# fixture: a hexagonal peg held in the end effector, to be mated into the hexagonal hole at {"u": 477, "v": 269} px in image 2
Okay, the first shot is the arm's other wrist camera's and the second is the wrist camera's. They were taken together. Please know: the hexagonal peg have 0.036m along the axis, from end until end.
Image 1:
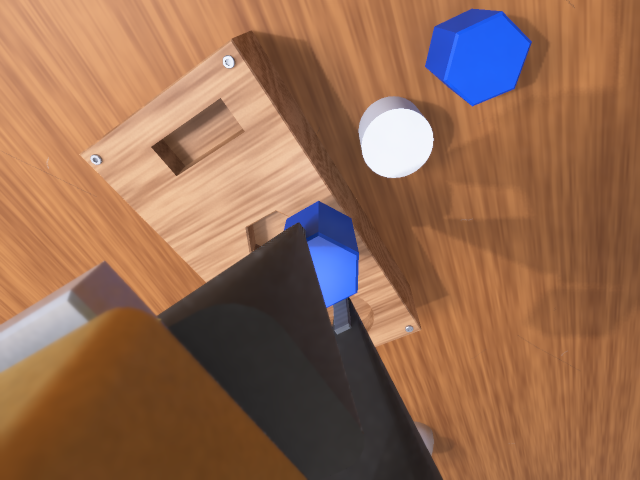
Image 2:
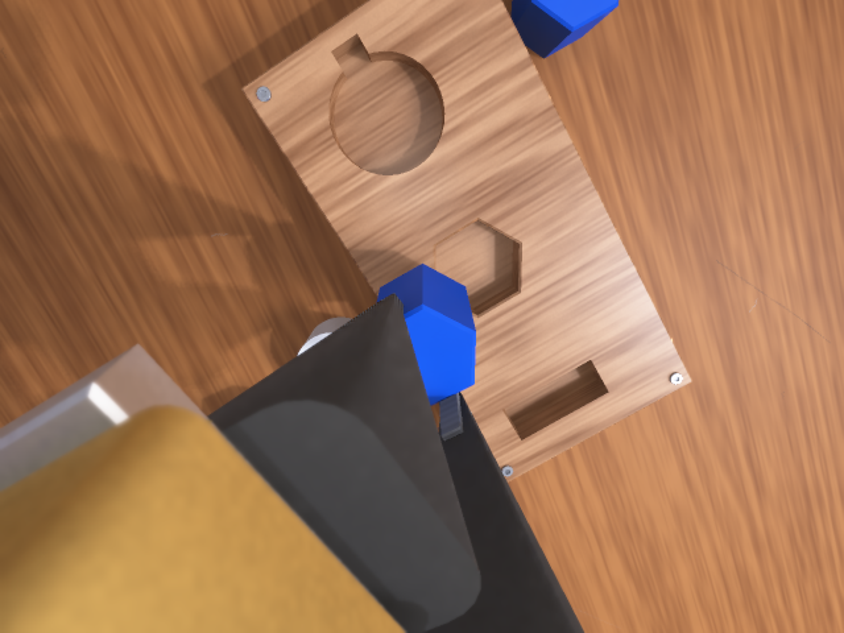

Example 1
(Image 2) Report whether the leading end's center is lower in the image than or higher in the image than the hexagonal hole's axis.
Lower
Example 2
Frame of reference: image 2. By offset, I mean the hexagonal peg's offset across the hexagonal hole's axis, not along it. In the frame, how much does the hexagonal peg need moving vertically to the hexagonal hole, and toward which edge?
12 mm, toward the top edge
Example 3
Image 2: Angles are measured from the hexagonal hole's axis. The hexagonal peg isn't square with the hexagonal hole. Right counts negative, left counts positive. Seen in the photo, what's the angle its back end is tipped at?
1.6°
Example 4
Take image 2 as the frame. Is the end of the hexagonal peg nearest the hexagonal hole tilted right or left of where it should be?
right
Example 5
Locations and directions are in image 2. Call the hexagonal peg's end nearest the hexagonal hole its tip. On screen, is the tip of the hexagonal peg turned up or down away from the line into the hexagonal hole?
up
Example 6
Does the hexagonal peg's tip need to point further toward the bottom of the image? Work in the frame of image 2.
Yes
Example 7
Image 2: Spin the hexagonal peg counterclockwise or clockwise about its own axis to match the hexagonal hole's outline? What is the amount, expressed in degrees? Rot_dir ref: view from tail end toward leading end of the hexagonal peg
Counterclockwise, 0.7°
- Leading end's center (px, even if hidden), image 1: [319, 234]
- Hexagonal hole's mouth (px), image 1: [279, 242]
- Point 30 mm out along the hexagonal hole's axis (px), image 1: [271, 281]
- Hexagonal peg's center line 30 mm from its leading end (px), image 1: [319, 266]
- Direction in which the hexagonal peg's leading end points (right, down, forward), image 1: [0.00, -0.41, 0.91]
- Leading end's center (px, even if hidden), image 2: [423, 308]
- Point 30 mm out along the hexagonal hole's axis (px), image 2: [491, 285]
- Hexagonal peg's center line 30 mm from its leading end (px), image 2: [423, 350]
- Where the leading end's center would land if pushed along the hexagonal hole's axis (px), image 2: [422, 301]
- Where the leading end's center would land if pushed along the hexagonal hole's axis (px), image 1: [319, 222]
